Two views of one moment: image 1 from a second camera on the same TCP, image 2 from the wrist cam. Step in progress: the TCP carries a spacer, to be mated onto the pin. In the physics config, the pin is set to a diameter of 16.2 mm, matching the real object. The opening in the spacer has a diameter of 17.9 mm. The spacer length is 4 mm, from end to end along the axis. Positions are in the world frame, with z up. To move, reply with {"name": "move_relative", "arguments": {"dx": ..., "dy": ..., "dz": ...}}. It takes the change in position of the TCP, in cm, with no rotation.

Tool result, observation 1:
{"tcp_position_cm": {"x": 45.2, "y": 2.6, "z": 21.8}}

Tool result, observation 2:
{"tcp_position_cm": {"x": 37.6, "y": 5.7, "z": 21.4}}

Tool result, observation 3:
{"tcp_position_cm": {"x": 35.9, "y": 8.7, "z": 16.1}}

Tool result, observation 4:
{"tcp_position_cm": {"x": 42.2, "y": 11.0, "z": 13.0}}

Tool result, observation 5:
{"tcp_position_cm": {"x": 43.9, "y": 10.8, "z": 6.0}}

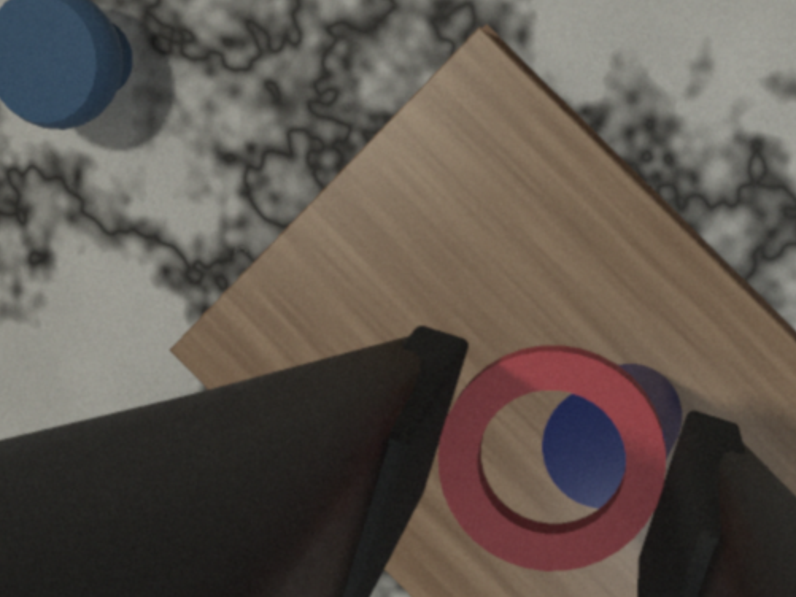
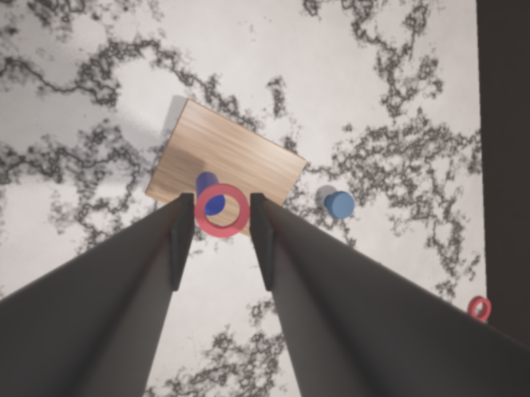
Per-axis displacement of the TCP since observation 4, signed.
{"x": 1.7, "y": -0.2, "z": -7.0}
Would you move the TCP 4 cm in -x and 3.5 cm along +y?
{"name": "move_relative", "arguments": {"dx": -4.0, "dy": 3.5, "dz": 0.0}}
